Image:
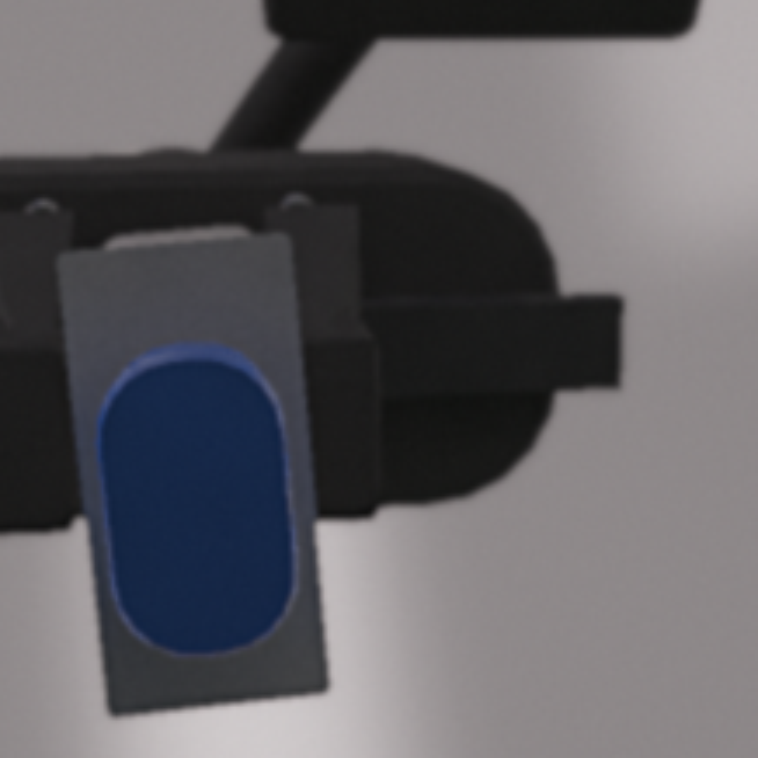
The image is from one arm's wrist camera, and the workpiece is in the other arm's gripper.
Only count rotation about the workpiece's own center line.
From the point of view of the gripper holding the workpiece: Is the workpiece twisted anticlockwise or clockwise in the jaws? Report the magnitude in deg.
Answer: 4° clockwise
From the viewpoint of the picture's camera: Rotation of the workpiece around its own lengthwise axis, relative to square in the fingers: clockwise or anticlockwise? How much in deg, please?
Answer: 4° anticlockwise
